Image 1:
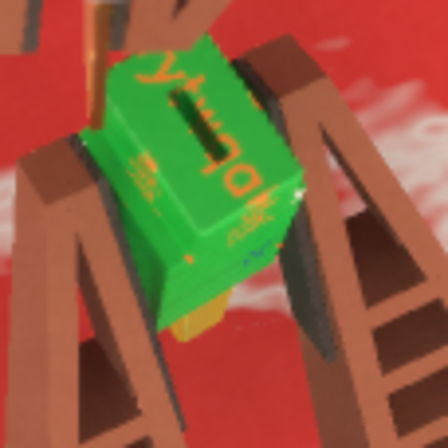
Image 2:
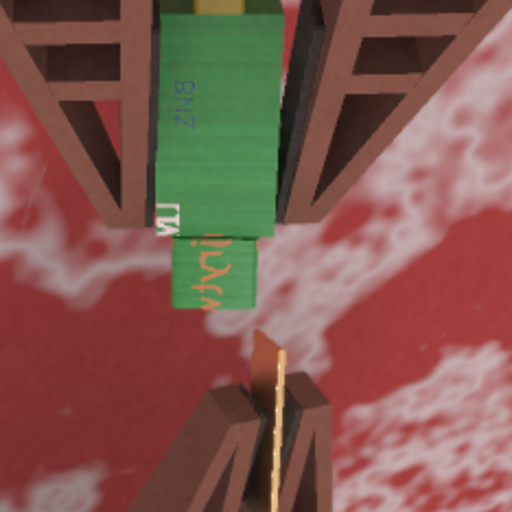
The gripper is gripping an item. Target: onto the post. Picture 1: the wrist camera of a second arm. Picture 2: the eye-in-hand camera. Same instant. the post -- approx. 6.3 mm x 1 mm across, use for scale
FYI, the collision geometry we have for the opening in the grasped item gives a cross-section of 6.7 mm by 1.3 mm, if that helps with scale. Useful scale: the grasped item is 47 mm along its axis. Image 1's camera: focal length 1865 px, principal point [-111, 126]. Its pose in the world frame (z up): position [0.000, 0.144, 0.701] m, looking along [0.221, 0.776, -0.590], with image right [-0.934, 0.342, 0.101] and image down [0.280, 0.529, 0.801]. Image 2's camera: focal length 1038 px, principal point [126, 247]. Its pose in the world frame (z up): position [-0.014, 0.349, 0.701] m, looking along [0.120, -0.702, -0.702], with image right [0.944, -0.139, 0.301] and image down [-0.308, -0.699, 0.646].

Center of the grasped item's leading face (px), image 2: [213, 280]
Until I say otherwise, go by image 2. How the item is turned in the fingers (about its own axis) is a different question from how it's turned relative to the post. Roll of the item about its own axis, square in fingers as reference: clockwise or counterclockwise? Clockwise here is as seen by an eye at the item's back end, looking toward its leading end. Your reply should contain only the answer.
Clockwise
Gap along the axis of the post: 10 mm
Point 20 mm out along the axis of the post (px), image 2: [276, 188]
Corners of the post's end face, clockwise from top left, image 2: [252, 328], [259, 327], [285, 349], [279, 351]
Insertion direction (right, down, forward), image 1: [-0.09, -0.32, -0.94]
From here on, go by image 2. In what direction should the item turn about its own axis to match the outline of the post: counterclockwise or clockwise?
Counterclockwise
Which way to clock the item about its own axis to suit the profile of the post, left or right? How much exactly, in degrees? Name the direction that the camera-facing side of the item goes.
28° right
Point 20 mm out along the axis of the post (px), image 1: [90, 172]
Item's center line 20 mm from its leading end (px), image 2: [217, 117]
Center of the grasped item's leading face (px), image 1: [198, 124]
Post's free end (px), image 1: [94, 89]
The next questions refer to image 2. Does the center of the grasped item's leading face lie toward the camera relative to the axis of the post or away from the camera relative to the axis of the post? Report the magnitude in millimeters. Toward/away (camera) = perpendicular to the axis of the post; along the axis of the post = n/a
4 mm toward
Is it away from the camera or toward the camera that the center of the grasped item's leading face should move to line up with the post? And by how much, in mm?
4 mm away
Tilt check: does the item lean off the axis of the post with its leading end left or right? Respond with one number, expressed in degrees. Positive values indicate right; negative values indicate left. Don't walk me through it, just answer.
0
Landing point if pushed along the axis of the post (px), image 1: [207, 80]
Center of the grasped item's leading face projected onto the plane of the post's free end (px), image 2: [212, 352]
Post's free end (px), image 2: [269, 339]
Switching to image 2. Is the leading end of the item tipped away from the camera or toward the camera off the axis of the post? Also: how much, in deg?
0°
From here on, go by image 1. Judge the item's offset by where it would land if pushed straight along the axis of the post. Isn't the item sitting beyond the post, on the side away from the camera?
Yes
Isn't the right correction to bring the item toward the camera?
Yes
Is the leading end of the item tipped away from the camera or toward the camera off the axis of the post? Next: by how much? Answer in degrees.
0°
